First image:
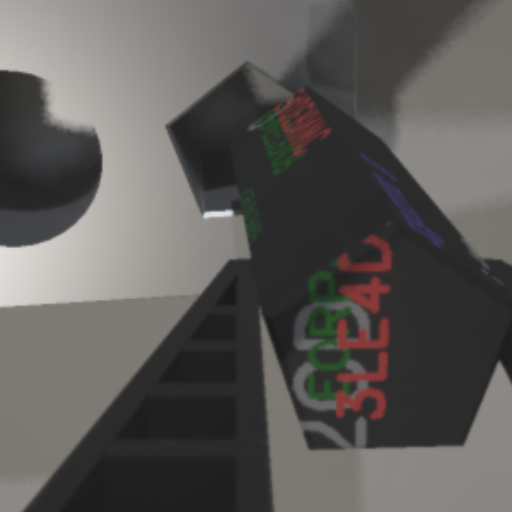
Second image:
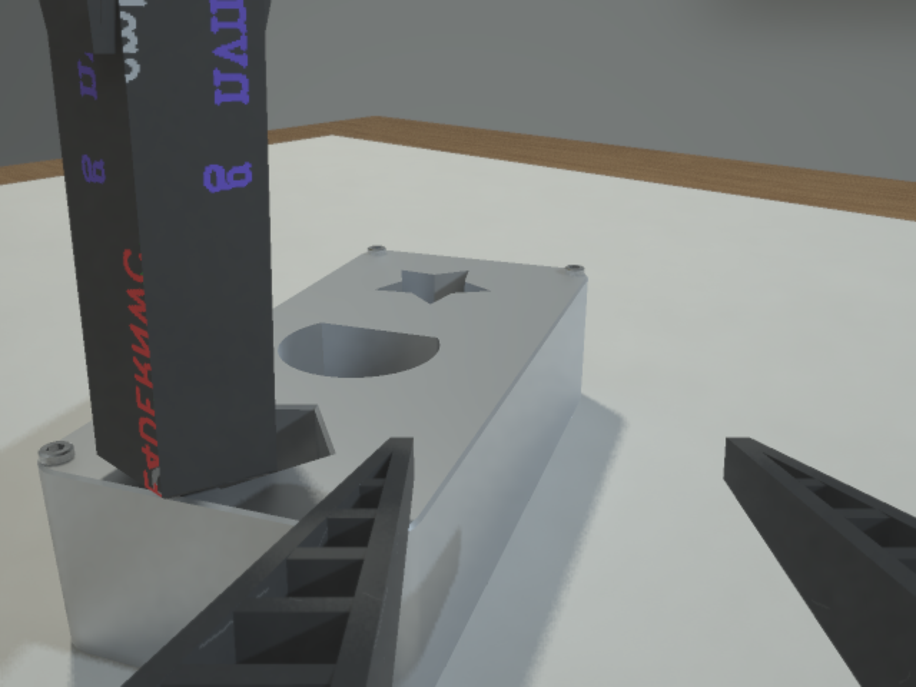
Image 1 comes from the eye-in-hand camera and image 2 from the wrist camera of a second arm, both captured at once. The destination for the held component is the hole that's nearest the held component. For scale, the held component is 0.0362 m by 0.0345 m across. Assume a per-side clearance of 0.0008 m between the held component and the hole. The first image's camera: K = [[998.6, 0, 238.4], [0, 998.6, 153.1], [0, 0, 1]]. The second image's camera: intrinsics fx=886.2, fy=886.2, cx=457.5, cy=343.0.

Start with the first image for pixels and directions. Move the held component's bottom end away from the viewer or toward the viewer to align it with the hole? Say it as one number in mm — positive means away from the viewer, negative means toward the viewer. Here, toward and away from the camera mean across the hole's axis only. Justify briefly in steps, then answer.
The first image: tip at x=304, y=163, hole at x=250, y=147
The second image: tip at x=196, y=452, hole at x=247, y=438
Let g be the gap along the axis, d the offset away from the first image's camera, and s the offset to the right in the first image
s ≈ 11.2 mm
In the first image it looks 6.5 mm out along the axis: 0.3 g + 0.95 d - 0.08 s = 6.5
In the second image it looks -1.8 mm out along the axis: 0.89 g + 0.15 d - 0.43 s = -1.8
Solving: g = 2.2 mm, d = 7.1 mm
So: -7.1

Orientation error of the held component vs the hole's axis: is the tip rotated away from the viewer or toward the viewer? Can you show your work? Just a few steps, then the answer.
Tip at x=304, y=163
50 mm back along its center line: x=335, y=229
If it were straight, that would be at x=335, y=242
The difference has a component of 12.6 px toward the viewer
At about 4.84 px/mm, that's 12.6 / 4.84 = 2.6 mm
Its tail end leans asin(2.6 / 50) = 3° that way, so its tip points away from the viewer
So: away

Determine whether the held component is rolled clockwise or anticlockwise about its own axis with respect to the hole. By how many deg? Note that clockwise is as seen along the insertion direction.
clockwise, 3°

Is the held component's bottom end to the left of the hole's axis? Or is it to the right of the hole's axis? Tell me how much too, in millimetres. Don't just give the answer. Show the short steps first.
Tip at x=304, y=163, hole at x=250, y=147
Gap along the axis ≈ 2.2 mm
Pushed straight in, it lands at x=303, y=160
Its miss has a component of 46.6 px to the right
Scale that way ≈ 4.17 px/mm
Offset = 46.6 / 4.17 = 11.2 mm
So: right, 11.2 mm
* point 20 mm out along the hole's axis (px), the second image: x=239, y=352
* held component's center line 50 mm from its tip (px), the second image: x=180, y=213
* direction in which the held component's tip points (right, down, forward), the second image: [-0.05, 0.92, 0.39]
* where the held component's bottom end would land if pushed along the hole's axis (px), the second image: x=197, y=462
